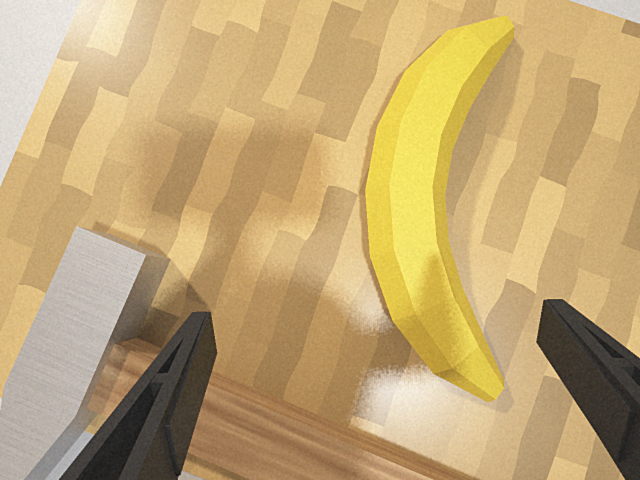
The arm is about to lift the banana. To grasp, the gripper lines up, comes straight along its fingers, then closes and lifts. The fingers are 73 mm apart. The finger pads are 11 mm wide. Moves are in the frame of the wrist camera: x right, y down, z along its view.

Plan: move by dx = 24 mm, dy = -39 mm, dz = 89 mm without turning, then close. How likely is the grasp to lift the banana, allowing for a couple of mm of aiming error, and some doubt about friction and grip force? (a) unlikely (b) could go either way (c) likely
b

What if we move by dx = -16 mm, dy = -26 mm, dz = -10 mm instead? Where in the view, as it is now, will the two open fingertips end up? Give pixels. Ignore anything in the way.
(128, 217) and (484, 203)

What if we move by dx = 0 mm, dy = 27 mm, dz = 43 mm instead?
(243, 394) and (478, 386)
